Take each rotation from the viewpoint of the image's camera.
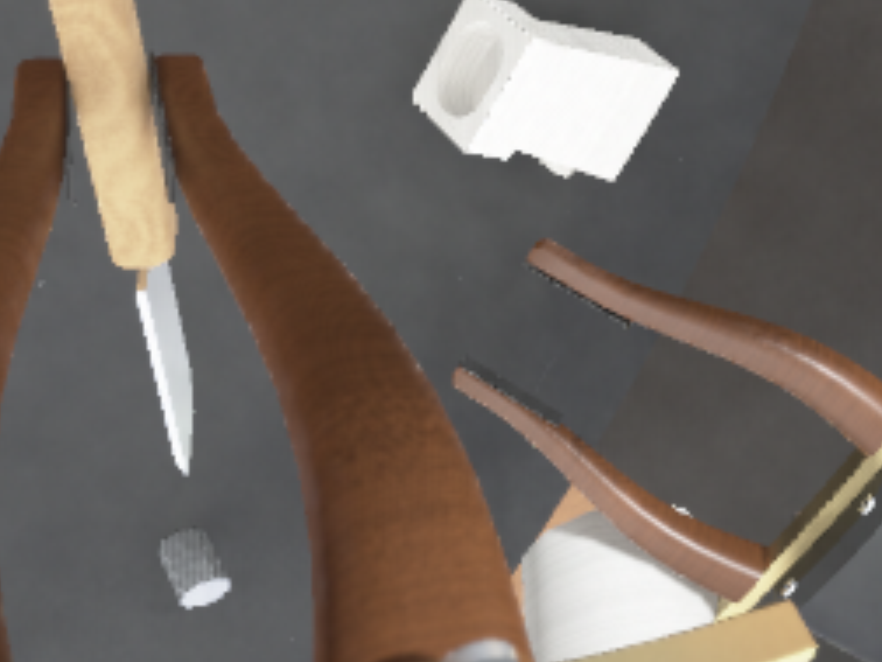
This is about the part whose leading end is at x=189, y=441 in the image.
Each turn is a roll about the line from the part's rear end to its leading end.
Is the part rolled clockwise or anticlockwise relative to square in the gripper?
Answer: Clockwise
